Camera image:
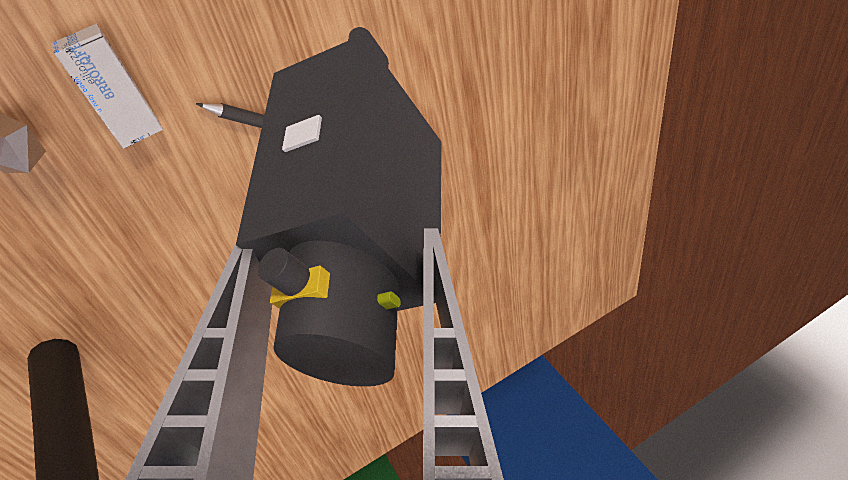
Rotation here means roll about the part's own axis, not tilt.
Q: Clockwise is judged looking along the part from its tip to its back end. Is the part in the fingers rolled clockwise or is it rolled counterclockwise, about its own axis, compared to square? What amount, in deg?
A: clockwise, 27 degrees
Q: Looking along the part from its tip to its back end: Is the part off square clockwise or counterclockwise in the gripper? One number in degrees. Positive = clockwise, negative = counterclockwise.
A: +27
